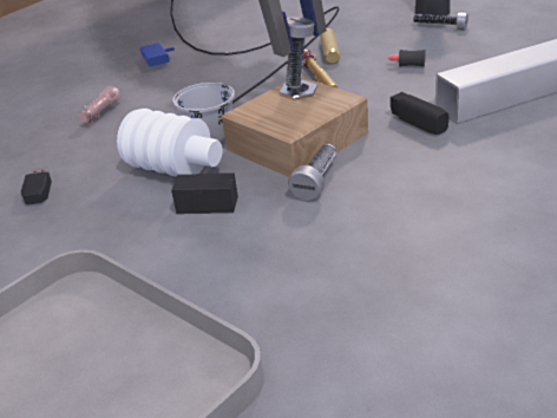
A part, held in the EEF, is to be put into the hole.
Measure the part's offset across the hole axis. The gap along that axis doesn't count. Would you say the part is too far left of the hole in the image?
Yes

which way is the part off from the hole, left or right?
left

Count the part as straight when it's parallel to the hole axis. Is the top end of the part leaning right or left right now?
Right

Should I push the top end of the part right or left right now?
Left

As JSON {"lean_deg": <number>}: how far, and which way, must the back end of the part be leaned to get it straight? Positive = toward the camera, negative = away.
{"lean_deg": 4}

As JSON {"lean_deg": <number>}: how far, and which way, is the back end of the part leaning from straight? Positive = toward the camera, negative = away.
{"lean_deg": -4}
